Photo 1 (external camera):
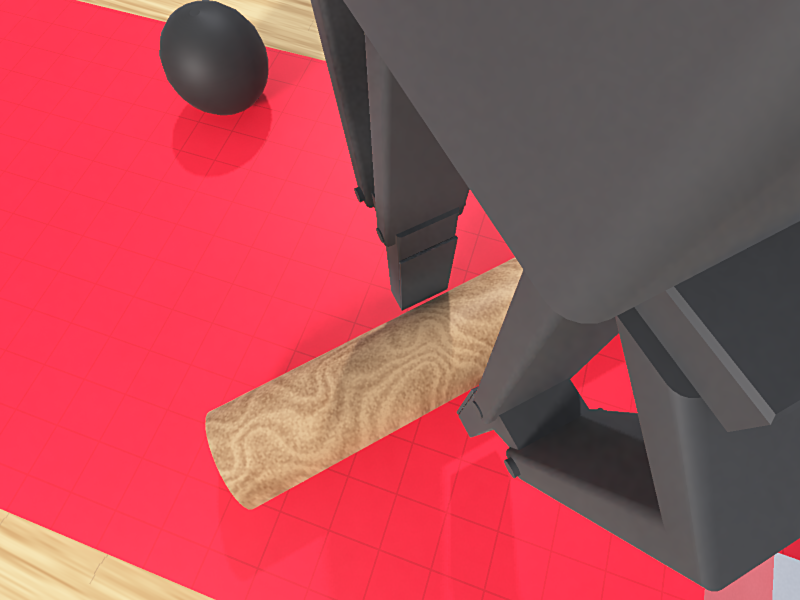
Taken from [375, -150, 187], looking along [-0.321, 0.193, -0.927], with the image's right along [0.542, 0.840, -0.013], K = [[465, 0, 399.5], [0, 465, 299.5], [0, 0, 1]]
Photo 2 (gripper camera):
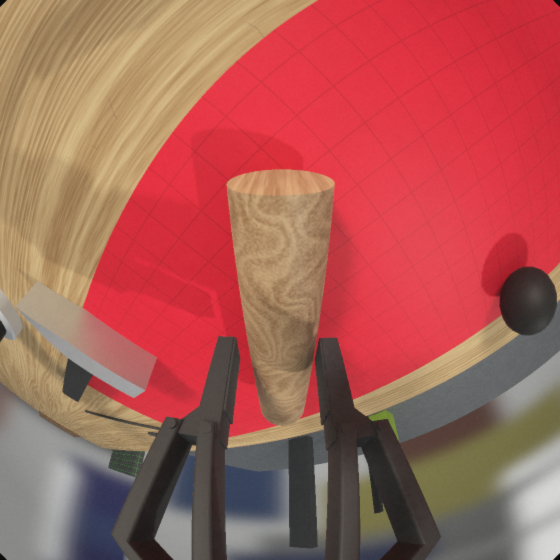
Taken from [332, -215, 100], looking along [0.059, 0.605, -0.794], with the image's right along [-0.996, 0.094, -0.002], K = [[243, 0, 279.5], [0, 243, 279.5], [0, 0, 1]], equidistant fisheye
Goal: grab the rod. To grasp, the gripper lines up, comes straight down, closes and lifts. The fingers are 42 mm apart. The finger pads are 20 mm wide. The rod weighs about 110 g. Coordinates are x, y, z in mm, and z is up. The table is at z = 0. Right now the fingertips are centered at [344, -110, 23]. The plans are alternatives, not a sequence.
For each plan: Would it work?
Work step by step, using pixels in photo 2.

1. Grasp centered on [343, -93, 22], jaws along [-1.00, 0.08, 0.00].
Open fingertips: [246, 364] and [317, 364]
Their height above the table: 22 mm
Way in: clear.
The fingers overlap it by 14 mm from their tips.
Width at the pads: 34 mm
Once gripped, the pads press on it about 15° from head-on.
Weight: about 110 g
Center of mass: [282, 344], 15 mm horizontally from the middle of where it's gripped
The pads can hold that.
Answer: Yes

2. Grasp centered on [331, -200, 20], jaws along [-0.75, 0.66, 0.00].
Open fingertips: [234, 131] and [336, 202]
Their height above the table: 20 mm
Way in: a finger hits the rod at [323, 234].
Answer: No

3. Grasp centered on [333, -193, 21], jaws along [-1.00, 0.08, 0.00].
Open fingertips: [221, 189] and [345, 188]
Their height above the table: 21 mm
Way in: clear.
The fingers overlap it by 16 mm from their tips.
Width at the pads: 35 mm
Once gripped, the pads press on it about 5° from head-on.
Weight: about 110 g
Center of mass: [282, 344], 84 mm horizontally from the middle of where it's gripped
The pads can hold that.
Answer: Yes

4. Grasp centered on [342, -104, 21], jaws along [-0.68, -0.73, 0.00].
Open fingertips: [260, 368] and [307, 333]
Their height above the table: 21 mm
Way in: a finger hits the rod at [294, 348].
Answer: No

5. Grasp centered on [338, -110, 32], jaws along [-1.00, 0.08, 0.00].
Open fingertips: [246, 363] and [328, 362]
Their height above the table: 32 mm
Way in: clear.
The fingers overlap it by 4 mm from their tips.
They meet a corner or a slope.
That's too steep for friction to hold.
Answer: No
